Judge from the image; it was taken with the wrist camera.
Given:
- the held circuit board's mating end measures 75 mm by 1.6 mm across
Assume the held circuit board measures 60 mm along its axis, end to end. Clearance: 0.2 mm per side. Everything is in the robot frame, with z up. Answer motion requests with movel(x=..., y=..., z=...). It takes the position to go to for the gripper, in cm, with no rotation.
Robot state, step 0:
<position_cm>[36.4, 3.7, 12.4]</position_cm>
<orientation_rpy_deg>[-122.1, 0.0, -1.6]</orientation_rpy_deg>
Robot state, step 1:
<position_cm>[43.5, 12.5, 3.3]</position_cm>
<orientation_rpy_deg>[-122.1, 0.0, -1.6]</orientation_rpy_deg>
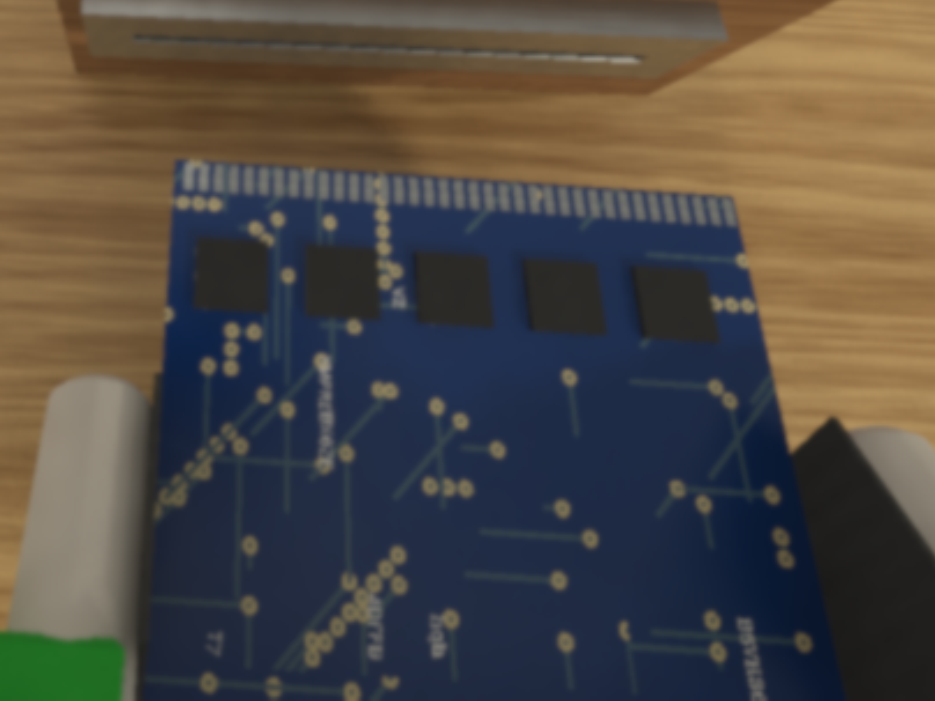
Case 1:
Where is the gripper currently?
[43.5, 12.5, 3.3]

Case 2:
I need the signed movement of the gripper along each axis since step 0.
[7.1, 8.8, -9.1]

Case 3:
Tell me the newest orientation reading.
[-122.1, 0.0, -1.6]

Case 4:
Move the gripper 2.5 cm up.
movel(x=43.5, y=12.5, z=5.8)
